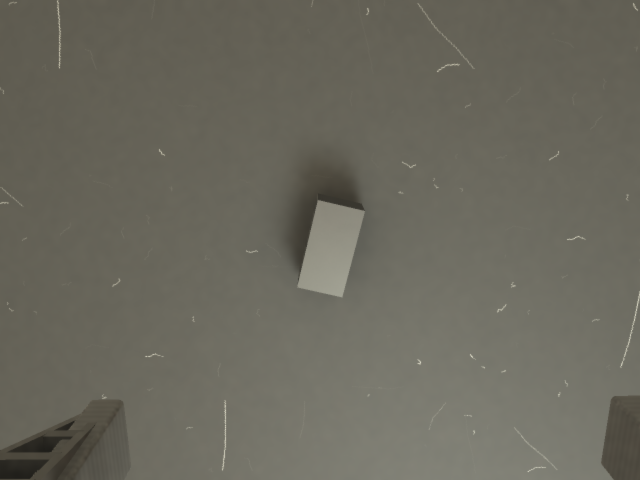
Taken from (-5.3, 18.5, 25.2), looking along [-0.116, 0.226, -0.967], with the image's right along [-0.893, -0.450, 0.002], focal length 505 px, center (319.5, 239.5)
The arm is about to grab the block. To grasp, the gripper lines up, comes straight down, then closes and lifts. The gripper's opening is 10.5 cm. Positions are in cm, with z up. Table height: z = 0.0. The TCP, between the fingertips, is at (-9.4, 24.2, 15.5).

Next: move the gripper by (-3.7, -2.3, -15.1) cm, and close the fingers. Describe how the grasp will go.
A finger hits the block on the way in.

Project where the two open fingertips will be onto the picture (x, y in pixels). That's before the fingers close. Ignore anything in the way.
(322, 240) and (529, 239)

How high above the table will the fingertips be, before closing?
0.4 cm

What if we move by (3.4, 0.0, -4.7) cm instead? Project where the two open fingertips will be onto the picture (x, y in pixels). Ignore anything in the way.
(78, 293) and (426, 290)

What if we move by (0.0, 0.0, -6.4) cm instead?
(196, 317) and (502, 315)

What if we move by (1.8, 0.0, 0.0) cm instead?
(51, 402) and (537, 398)

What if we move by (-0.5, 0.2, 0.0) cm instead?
(146, 450) and (618, 446)

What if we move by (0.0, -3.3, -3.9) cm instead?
(222, 255) and (596, 252)
